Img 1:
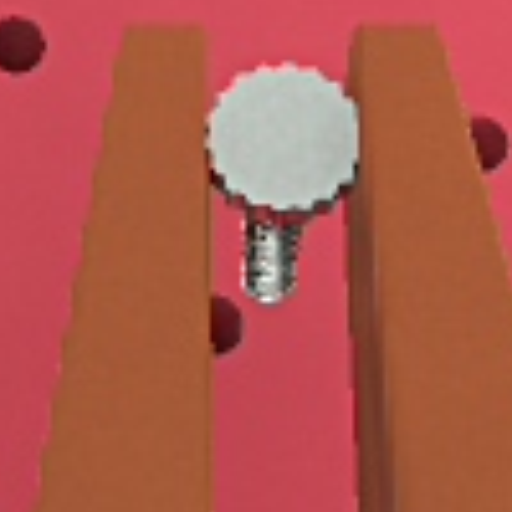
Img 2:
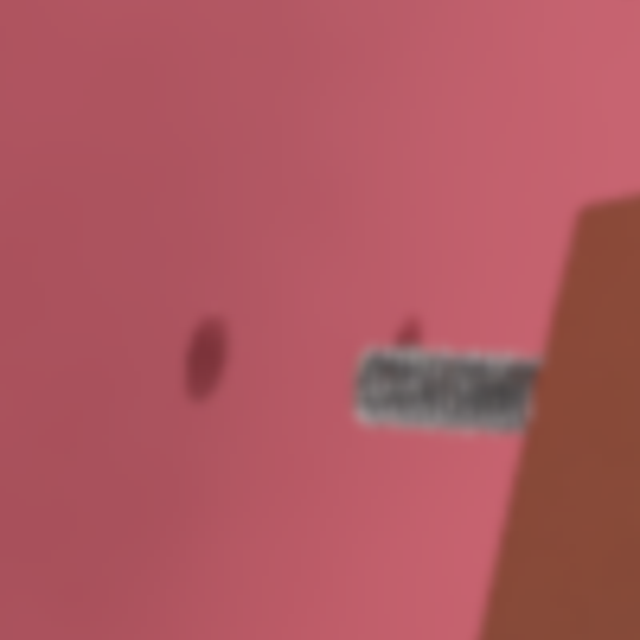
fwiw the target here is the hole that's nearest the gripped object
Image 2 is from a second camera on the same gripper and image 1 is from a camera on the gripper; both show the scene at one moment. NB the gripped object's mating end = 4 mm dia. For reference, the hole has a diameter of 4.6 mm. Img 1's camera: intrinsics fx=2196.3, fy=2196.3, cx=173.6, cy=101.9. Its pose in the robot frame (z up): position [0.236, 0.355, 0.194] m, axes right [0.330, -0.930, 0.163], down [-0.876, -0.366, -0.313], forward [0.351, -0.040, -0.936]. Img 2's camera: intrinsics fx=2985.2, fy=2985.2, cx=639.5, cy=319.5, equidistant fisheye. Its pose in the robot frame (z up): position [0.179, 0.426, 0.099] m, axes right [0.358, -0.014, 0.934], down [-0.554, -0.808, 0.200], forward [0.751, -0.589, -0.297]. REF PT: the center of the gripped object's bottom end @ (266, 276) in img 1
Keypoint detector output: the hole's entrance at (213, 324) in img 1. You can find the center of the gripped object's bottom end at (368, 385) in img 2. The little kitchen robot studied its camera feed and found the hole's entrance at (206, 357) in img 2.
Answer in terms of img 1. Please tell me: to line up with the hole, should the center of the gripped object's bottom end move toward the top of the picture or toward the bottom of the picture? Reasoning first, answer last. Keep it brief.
Tip at (266, 276), hole at (213, 324)
Gap along the axis ≈ 7.4 mm
Pushed straight in, it lands at (246, 300)
Its miss has a component of 25.9 px toward the top of the picture
Scale that way ≈ 13.12 px/mm
Offset = 25.9 / 13.12 = 2.0 mm
Final answer: Down
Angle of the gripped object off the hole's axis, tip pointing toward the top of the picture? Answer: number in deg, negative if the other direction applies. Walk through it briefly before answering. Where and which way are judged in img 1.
Tip at (266, 276)
20 mm back along its center line: (279, 177)
If it were straight, that would be at (330, 200)
The difference has a component of 22.1 px toward the top of the picture
At about 15.2 px/mm, that's 22.1 / 15.2 = 1.5 mm
Its tail end leans asin(1.5 / 20) = 4° that way, so its tip points toward the bottom of the picture
Final answer: -4
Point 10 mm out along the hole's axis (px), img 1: (239, 293)
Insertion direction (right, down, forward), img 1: [-0.16, 0.31, 0.94]
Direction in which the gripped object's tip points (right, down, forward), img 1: [0.00, 0.39, 0.92]
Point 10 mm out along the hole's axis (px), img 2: (391, 400)
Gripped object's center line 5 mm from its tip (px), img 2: (459, 391)
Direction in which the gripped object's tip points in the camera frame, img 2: [-0.92, -0.05, 0.39]
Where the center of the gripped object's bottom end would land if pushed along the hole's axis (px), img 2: (235, 355)
